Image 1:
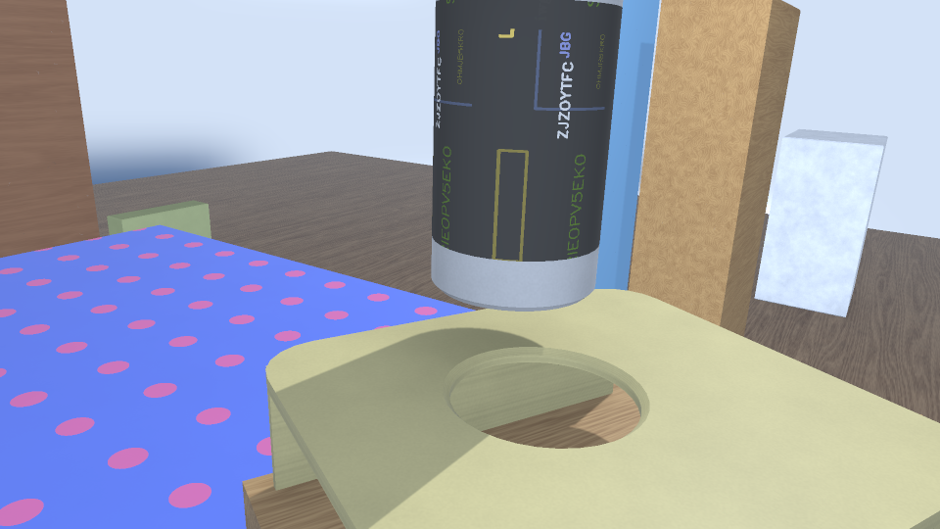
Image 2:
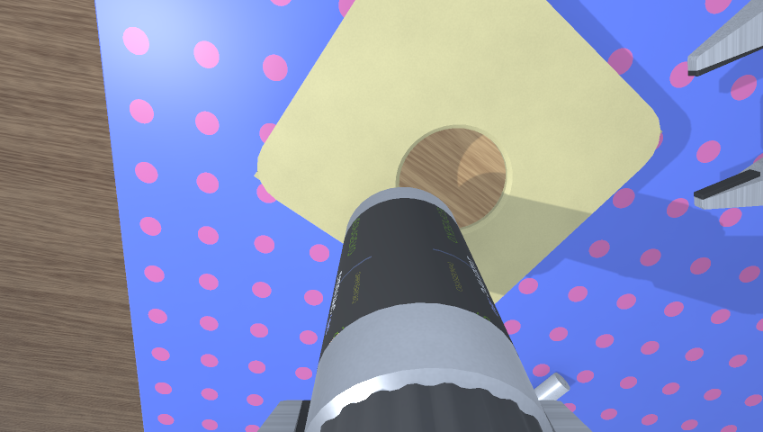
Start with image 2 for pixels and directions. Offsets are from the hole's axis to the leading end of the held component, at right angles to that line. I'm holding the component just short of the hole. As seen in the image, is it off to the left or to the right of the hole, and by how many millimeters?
To the left, 32 mm

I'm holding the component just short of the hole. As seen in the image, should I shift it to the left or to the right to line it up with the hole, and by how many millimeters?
To the right, 32 mm

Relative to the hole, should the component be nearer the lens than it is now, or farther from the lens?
Nearer

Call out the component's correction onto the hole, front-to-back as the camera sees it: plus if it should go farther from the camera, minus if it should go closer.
-10 mm

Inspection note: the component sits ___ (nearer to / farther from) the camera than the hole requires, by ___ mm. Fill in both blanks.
Farther from, 10 mm
